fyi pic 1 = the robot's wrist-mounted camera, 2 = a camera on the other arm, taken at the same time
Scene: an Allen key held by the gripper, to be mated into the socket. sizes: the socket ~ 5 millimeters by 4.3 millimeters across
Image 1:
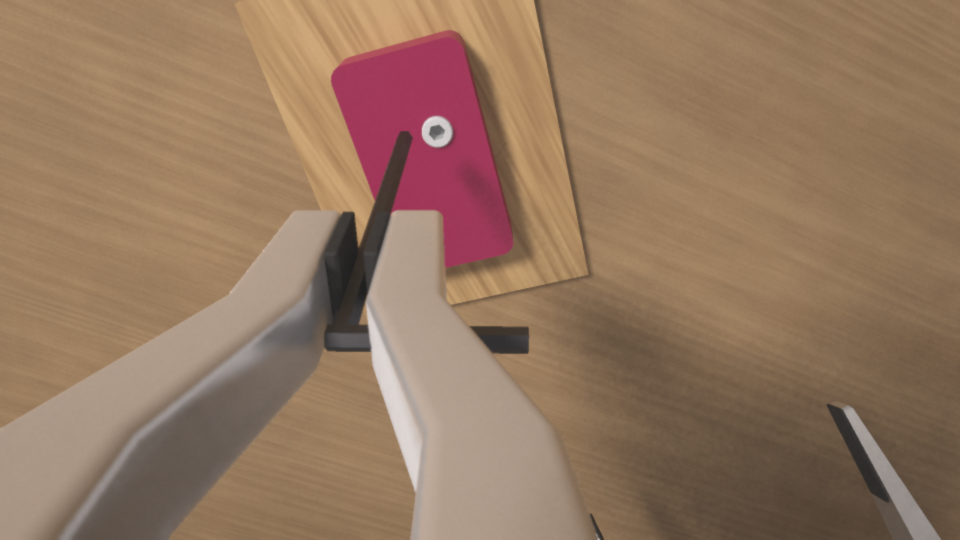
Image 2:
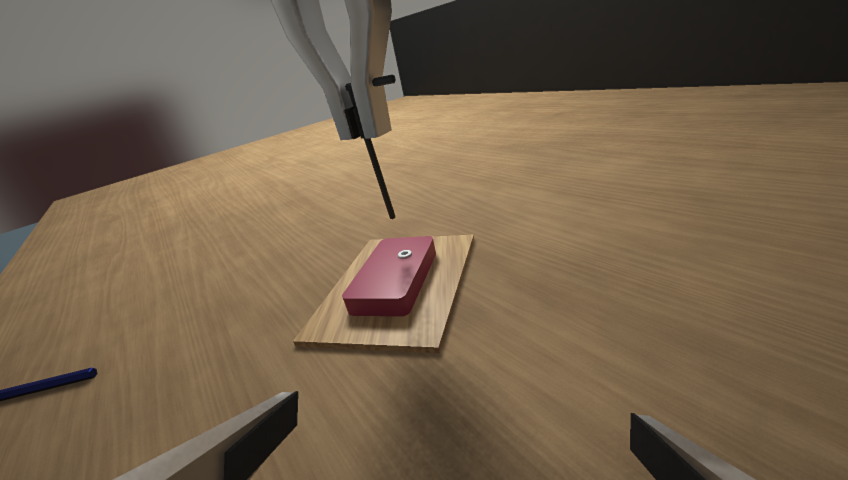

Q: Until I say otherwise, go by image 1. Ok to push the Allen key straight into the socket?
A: Not yet. Swing the Allen key's tail end 4 degrees towards the camera, pivoting on its leading end. Turn it 14 degrees counterclockwise, as seen from its tail end. Move the Allen key 8.2 mm right and 3.5 mm away from the camera. Then push it straight in.
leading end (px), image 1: (405, 137)
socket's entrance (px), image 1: (437, 132)
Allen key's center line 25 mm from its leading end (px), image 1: (391, 178)
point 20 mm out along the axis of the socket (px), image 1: (432, 155)
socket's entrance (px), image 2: (404, 253)
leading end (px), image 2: (392, 218)
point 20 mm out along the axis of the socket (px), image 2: (397, 225)
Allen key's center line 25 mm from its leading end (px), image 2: (381, 182)
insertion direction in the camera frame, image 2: [0.19, 0.87, 0.45]
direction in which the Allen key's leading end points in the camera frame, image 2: [0.24, 0.84, 0.49]
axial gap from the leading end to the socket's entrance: 21.9 mm
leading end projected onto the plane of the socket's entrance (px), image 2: (400, 247)
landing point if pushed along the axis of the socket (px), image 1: (413, 113)

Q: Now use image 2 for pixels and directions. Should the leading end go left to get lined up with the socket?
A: no

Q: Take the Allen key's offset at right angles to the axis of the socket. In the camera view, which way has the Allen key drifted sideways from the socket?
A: To the left
